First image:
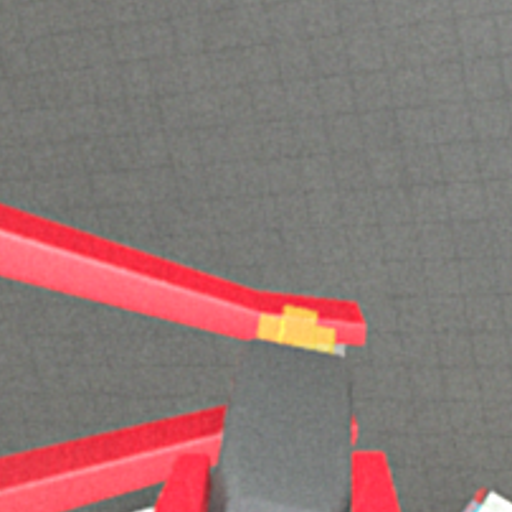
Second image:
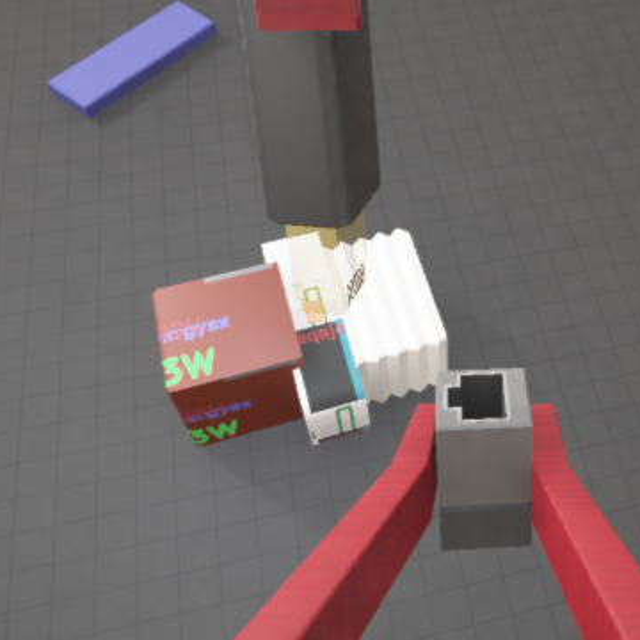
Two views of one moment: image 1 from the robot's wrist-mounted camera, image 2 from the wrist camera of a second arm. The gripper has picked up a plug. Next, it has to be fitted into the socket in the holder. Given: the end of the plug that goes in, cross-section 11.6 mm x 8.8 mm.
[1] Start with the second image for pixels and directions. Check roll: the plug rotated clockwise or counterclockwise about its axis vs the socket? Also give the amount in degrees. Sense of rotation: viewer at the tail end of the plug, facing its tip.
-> clockwise, 13°

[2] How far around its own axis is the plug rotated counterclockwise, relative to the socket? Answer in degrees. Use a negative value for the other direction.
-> -13
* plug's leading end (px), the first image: (293, 340)
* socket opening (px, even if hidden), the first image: (301, 406)
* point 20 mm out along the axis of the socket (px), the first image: (297, 462)
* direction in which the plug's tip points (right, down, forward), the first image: [-0.01, -0.34, 0.94]
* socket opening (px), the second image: (482, 396)
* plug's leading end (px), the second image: (336, 294)
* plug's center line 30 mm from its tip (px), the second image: (316, 101)
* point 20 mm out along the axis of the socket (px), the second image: (480, 289)
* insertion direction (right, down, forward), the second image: [-0.01, 0.88, 0.48]
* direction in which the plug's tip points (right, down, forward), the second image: [-0.01, 0.88, 0.48]
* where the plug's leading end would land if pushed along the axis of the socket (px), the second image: (347, 402)
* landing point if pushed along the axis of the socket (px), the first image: (297, 292)
